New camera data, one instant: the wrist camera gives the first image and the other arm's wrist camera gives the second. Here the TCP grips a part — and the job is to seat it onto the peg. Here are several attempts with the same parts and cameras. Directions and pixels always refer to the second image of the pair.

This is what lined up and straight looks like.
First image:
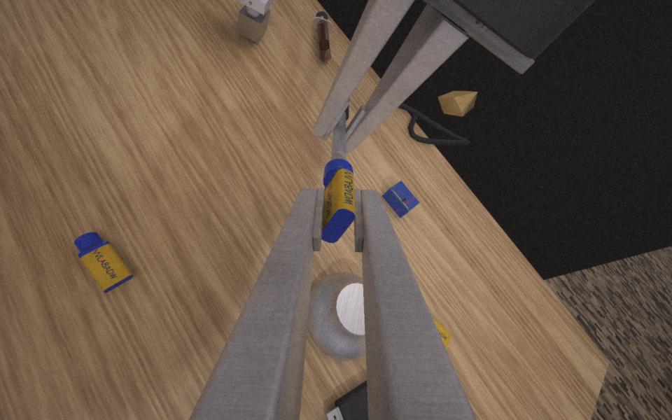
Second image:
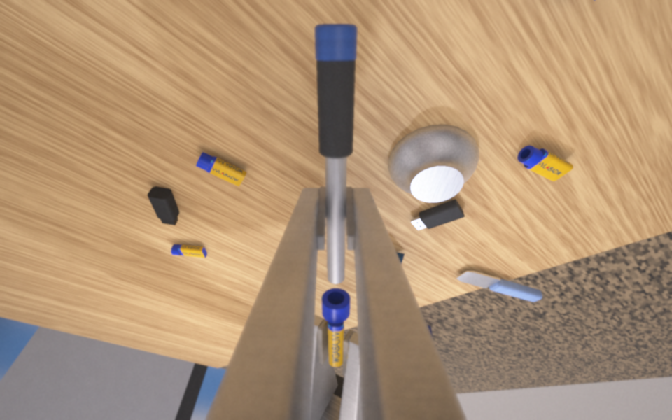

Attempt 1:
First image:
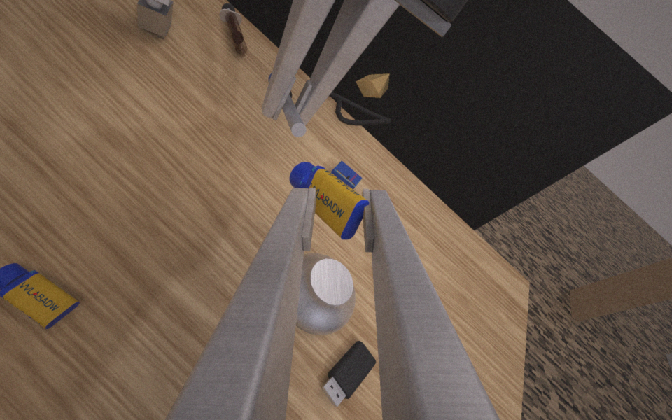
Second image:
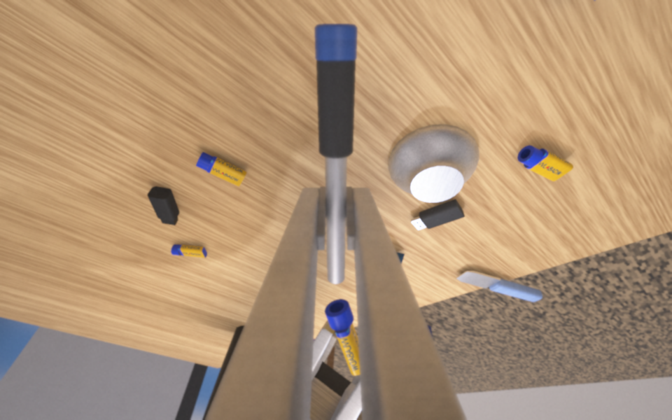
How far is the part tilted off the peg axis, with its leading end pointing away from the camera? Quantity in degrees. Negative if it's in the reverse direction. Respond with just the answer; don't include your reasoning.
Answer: 10
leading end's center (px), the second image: (336, 307)
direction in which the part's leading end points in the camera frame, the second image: [-0.30, -0.90, -0.32]

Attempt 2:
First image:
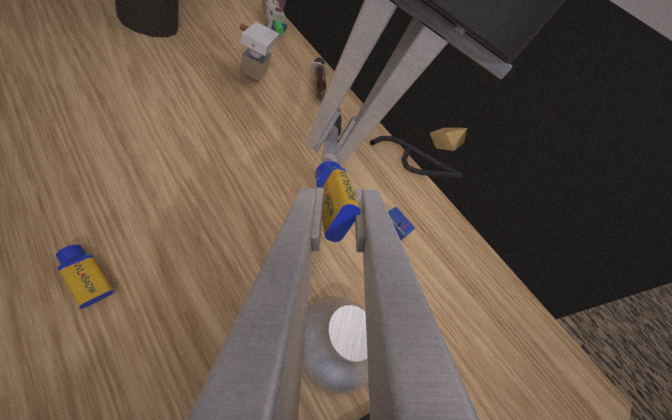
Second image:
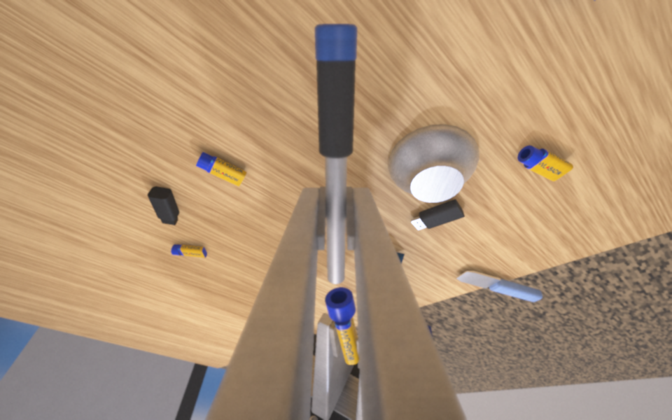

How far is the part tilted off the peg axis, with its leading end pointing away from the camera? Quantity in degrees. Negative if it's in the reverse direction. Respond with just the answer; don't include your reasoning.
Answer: 0
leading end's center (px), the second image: (338, 297)
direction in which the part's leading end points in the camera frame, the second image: [-0.18, -0.86, -0.48]

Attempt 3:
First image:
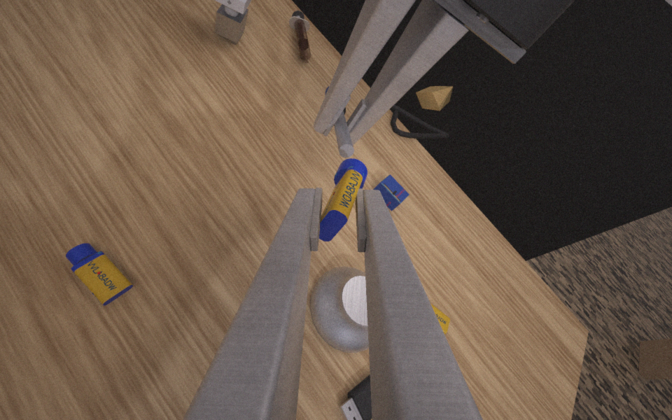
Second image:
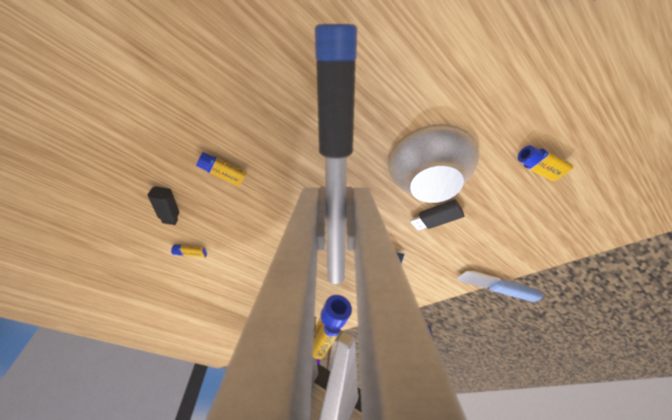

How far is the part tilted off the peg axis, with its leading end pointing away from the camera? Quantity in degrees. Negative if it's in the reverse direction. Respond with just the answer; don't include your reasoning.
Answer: -11
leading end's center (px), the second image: (338, 306)
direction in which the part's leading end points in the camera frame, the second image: [0.28, -0.72, -0.63]
